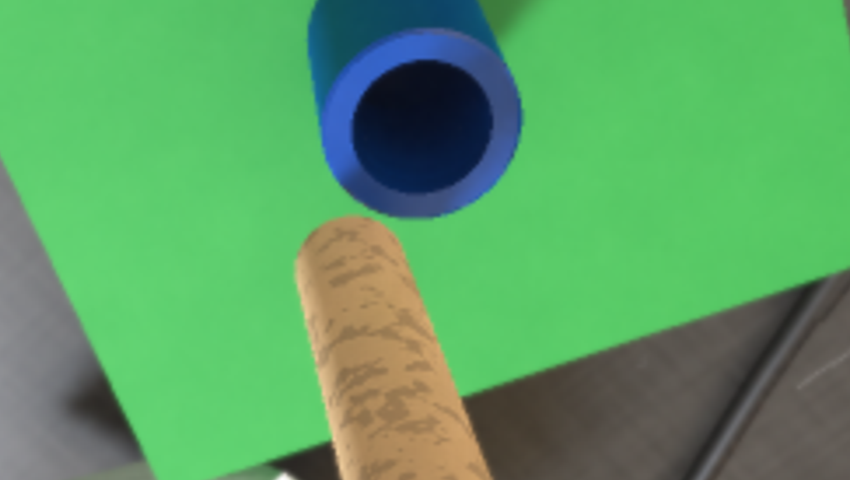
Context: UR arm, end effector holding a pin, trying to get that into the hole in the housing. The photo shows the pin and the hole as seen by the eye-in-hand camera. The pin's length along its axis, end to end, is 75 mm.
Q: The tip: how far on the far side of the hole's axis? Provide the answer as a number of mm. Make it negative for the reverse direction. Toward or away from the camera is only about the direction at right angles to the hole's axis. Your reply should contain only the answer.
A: 9.8

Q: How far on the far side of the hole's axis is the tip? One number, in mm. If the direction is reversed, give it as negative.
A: 9.8

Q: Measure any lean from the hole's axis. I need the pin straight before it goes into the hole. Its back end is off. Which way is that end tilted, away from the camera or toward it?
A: Toward the camera.

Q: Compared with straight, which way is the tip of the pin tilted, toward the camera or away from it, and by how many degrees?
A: Away from the camera, 2°

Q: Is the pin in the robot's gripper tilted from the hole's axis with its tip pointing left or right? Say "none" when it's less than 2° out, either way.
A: left

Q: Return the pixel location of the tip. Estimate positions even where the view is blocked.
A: (348, 262)

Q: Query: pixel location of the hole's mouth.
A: (421, 128)

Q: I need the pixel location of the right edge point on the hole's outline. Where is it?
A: (491, 110)

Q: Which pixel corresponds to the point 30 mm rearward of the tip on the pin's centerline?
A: (397, 422)

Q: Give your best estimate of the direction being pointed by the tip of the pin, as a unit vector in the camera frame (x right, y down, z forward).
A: [-0.04, -0.50, 0.87]

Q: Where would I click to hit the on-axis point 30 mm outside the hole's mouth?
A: (467, 280)

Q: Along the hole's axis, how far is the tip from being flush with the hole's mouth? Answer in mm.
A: 2.0 mm

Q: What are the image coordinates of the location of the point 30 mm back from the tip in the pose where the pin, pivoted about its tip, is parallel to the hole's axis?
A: (376, 436)

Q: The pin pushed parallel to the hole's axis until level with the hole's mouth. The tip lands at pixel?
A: (346, 253)
